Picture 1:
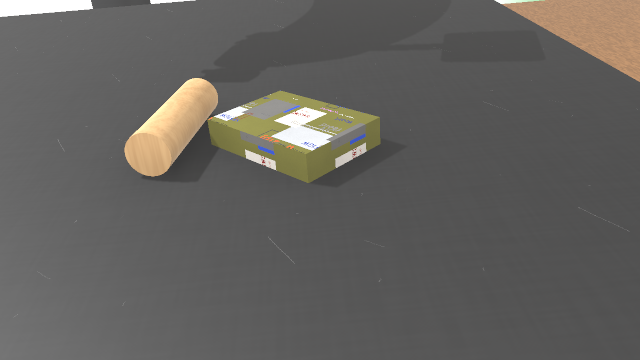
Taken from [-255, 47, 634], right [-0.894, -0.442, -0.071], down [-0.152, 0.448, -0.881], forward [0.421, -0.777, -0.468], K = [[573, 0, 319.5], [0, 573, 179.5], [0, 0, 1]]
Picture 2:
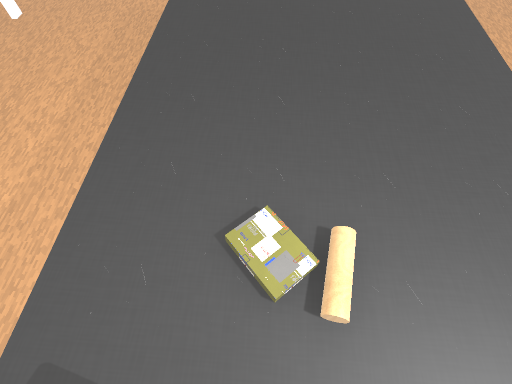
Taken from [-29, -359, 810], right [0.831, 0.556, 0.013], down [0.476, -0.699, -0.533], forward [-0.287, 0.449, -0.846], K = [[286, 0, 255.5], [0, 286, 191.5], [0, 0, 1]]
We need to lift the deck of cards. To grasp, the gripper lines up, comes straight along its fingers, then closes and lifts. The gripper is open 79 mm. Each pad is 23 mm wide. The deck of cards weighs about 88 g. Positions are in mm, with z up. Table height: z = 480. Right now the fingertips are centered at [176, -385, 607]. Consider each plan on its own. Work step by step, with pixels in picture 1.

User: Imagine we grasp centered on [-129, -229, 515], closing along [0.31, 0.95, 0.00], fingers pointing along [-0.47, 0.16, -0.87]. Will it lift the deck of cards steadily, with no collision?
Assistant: Open fingertips: [302, 133] and [396, 90]
Their height above the table: 35 mm
Way in: clear.
Between the pads: nothing. They close 23 mm to the side of it.
Answer: No.

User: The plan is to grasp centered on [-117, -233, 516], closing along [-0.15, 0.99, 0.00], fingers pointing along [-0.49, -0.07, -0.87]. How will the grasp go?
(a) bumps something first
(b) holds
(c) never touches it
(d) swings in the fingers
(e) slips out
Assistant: Open fingertips: [315, 132] and [353, 83]
Their height above the table: 36 mm
Way in: clear.
Between the pads: nothing. They close 14 mm short of it.
Answer: c
